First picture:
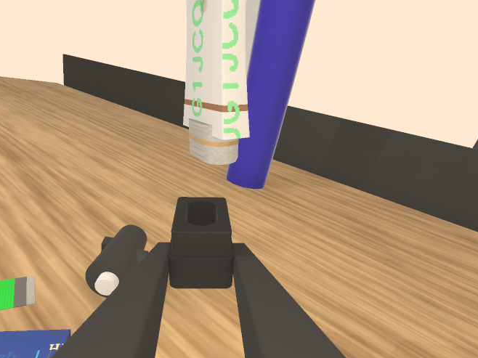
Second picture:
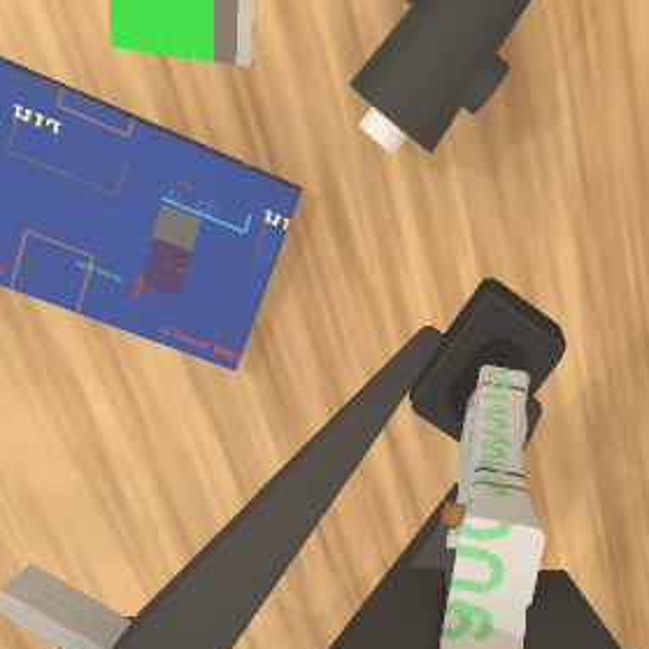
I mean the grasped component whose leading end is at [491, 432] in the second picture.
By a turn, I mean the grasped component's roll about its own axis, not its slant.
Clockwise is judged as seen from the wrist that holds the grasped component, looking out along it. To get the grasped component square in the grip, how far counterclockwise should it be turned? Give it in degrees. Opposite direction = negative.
+9
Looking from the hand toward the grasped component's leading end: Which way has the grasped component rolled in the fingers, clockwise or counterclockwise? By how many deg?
Clockwise, 9°
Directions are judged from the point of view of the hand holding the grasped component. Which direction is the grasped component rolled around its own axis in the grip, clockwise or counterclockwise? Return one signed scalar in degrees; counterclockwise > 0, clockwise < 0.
-9
